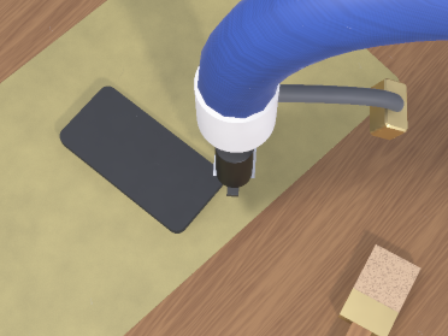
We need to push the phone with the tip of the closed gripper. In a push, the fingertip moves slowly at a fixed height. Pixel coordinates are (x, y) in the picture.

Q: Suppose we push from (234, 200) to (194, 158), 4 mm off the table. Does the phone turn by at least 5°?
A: Yes
